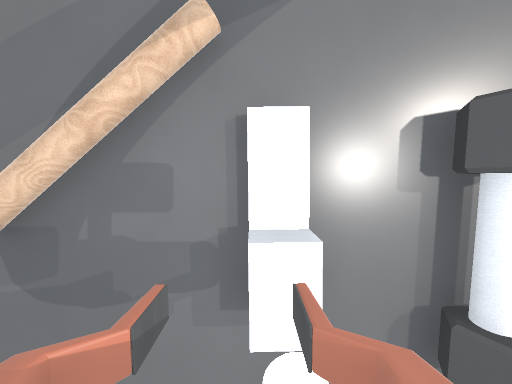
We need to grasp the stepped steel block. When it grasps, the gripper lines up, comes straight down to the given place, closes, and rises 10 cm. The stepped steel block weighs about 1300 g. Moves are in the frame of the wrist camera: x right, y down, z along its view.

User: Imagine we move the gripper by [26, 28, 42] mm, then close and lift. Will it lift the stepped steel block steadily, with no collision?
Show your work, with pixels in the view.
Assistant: Open fingertips: [235, 312] and [323, 311]
Their height above the table: 27 mm
Way in: clear.
The fingers overlap it by 19 mm from their tips.
Width at the pads: 40 mm
Once gripped, the pads press on it head-on.
Weight: about 1300 g
Center of mass: [279, 241], 44 mm horizontally from the middle of where it's gripped
That's more twist than the pads can resist.
Answer: No

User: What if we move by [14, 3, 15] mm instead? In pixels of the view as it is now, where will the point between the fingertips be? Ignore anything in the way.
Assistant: [261, 292]

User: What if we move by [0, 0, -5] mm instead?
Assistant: [229, 306]

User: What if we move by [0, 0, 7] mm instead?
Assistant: [232, 294]
